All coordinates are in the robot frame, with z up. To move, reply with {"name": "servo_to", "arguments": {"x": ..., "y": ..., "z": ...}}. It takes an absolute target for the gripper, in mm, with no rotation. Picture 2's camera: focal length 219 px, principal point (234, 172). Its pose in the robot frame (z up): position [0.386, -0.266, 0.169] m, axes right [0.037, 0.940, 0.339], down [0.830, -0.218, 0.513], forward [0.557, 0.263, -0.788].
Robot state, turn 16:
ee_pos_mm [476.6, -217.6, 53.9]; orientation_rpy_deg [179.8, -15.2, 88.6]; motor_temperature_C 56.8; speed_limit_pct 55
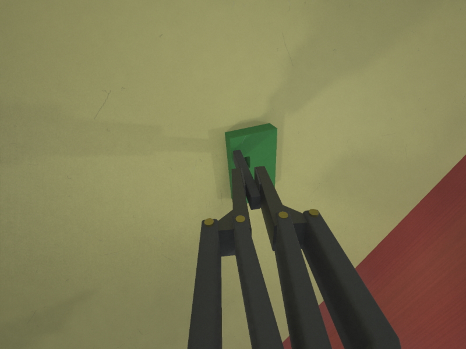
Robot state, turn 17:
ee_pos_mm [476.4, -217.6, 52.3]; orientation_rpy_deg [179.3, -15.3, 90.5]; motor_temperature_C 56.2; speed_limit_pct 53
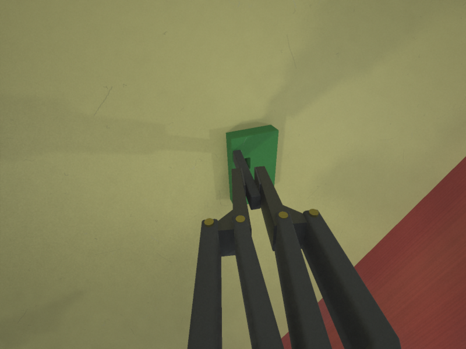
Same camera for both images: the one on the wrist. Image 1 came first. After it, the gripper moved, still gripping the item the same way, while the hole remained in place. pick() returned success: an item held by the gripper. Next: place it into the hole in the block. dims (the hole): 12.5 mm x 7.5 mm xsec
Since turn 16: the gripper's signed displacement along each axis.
[-0.2, 0.0, -1.6]
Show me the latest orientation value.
[179.3, -15.3, 90.5]
